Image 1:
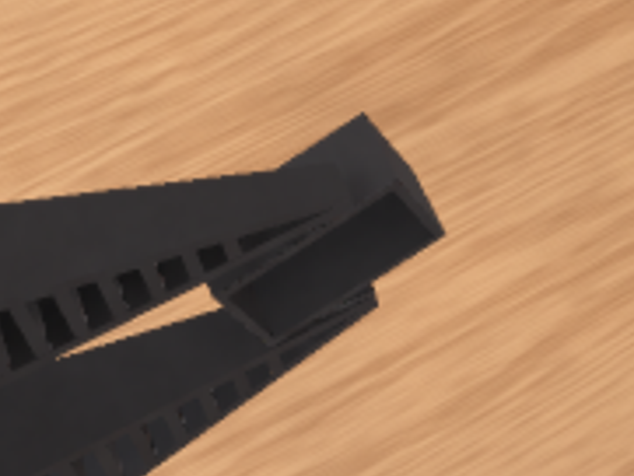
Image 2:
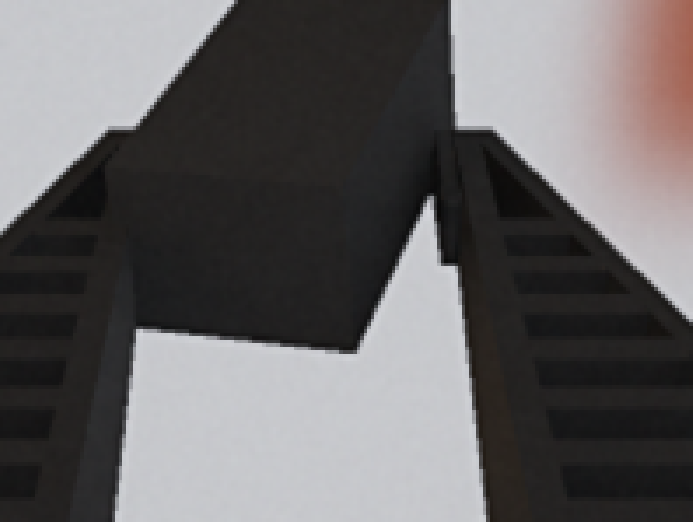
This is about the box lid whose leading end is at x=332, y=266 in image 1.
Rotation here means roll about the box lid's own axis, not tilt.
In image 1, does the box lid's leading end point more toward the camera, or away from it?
Toward
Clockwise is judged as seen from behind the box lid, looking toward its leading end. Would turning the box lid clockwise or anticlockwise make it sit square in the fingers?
Anticlockwise
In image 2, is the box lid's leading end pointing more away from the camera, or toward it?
Away
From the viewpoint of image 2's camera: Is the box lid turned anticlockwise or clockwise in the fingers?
Clockwise
